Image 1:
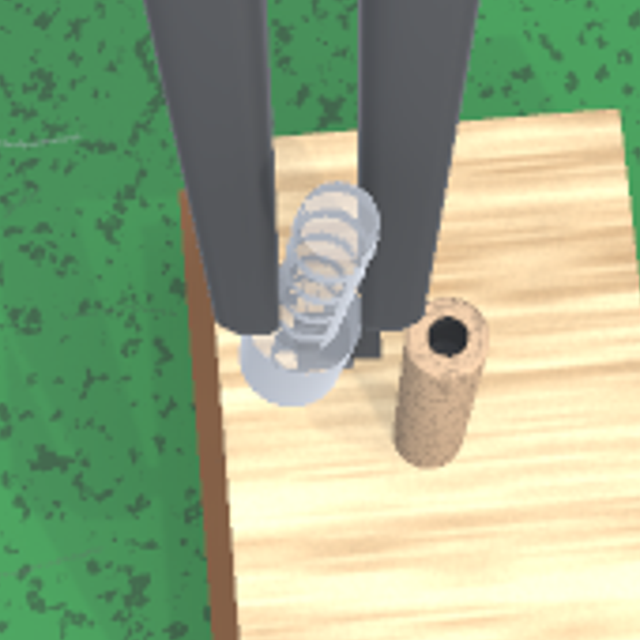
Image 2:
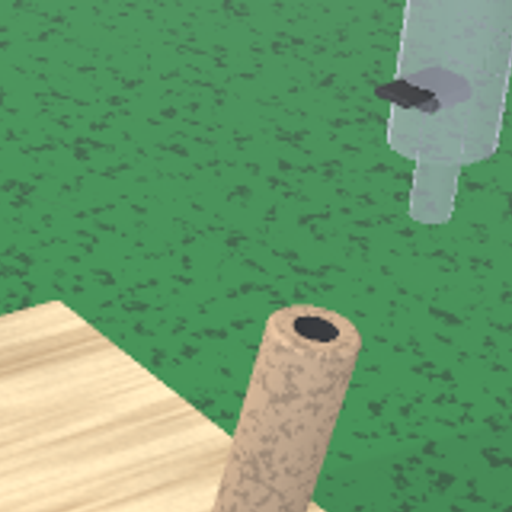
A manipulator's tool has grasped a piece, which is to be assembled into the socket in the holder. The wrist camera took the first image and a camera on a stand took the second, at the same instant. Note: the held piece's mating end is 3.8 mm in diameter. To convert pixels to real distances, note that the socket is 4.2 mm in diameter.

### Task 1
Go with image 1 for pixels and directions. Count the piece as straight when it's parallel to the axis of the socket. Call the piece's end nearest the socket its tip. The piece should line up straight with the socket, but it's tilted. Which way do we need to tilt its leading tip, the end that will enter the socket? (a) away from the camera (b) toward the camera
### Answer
b
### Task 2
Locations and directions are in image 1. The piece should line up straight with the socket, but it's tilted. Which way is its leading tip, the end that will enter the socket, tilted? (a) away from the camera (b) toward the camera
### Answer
a
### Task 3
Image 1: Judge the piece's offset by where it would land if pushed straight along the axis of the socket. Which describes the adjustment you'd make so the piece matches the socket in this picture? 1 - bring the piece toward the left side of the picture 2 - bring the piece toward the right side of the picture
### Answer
2
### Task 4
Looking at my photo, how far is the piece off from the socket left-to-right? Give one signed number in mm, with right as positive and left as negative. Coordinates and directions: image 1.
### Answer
-15.8 mm
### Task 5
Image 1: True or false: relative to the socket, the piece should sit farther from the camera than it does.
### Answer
True
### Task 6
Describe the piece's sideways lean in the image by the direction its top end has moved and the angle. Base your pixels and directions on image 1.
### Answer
Right, 6°
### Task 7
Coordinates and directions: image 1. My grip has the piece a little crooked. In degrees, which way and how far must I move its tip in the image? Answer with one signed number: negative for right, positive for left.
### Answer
-6°
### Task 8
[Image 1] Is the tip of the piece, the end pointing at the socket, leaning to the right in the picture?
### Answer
No
